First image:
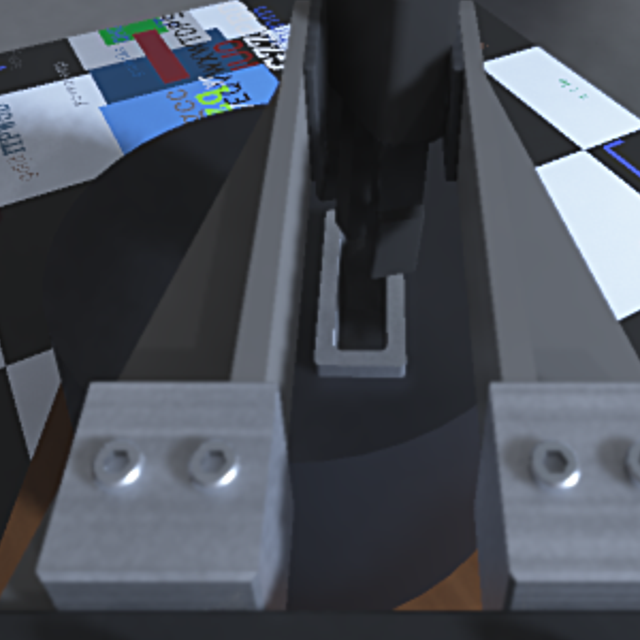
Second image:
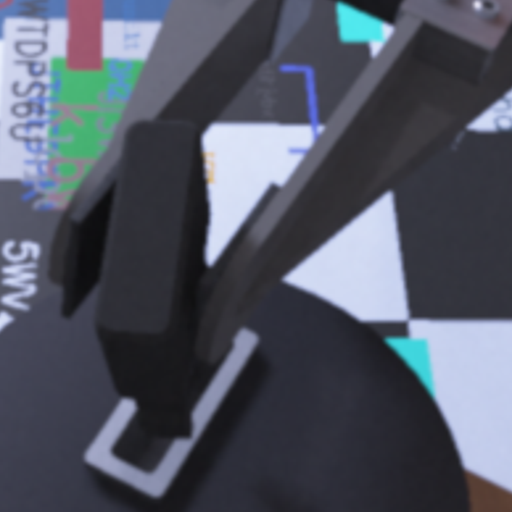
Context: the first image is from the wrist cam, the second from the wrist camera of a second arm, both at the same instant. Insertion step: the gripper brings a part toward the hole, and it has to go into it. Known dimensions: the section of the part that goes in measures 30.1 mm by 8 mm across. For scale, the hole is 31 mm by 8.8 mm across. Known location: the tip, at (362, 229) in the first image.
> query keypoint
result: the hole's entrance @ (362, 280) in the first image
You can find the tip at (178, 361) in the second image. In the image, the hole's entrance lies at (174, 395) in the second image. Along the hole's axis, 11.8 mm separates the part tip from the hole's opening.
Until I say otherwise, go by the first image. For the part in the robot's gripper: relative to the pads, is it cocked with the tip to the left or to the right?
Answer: Left
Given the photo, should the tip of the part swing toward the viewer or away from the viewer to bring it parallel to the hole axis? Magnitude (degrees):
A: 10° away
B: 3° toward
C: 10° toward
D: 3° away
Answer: A
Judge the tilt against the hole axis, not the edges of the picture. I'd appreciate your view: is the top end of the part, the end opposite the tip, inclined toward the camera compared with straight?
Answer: No
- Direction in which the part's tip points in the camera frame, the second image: [0.05, 0.42, 0.91]
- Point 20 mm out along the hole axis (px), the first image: (364, 192)
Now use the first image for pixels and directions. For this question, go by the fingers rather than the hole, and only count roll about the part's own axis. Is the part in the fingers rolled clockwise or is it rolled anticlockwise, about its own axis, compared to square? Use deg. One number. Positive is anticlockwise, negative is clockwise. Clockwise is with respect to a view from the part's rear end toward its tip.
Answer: 22
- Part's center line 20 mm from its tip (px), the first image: (371, 122)
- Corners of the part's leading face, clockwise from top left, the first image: (315, 193), (356, 187), (416, 271), (369, 279)
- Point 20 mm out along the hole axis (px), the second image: (179, 334)
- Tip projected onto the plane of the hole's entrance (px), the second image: (174, 396)
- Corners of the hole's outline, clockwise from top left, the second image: (194, 320), (238, 341), (152, 477), (106, 453)
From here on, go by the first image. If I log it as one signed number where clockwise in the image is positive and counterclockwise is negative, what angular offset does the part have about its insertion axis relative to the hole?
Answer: -22°
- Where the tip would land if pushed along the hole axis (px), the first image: (361, 279)
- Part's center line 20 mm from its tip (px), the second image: (167, 310)
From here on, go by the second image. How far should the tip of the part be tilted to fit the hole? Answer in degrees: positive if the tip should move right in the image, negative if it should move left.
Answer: -7°
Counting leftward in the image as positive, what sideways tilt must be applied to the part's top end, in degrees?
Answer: -7°
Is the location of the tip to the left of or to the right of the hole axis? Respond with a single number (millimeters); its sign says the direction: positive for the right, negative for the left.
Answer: 0.1
